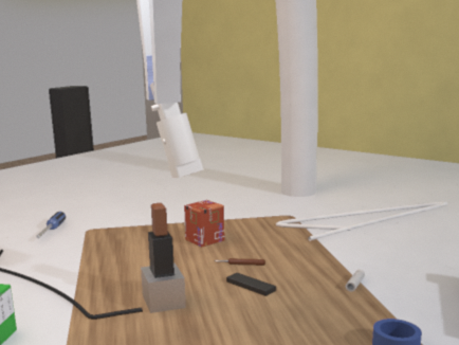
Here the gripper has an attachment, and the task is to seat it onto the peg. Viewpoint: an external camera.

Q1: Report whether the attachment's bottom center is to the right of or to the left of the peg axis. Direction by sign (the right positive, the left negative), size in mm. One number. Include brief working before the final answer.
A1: Bottom at (187, 173), peg at (158, 204)
Gap along the axis ≈ 31.1 mm
Pushed straight on, it lands at (188, 208)
Its miss has a component of 30.1 px to the right
Scale that way ≈ 1.11 px/mm
Offset = 30.1 / 1.11 = 27.1 mm
Final answer: +27.1
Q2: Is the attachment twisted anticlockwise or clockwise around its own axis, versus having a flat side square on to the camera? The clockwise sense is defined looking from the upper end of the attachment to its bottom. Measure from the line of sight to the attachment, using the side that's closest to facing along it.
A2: anticlockwise
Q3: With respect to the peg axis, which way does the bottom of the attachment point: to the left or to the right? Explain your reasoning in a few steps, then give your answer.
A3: Bottom at (187, 173)
50 mm back along its center line: (170, 117)
If it were straight, that would be at (185, 115)
The difference has a component of 14.5 px to the left
At about 1.18 px/mm, that's 14.5 / 1.18 = 12.3 mm
Its upper end leans asin(12.3 / 50) = 14° that way, so its bottom points to the right
Final answer: right
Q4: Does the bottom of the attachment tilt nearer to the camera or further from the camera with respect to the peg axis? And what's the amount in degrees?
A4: nearer, 9 deg
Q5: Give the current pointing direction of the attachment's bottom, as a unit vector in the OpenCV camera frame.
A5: [0.29, 0.95, 0.14]
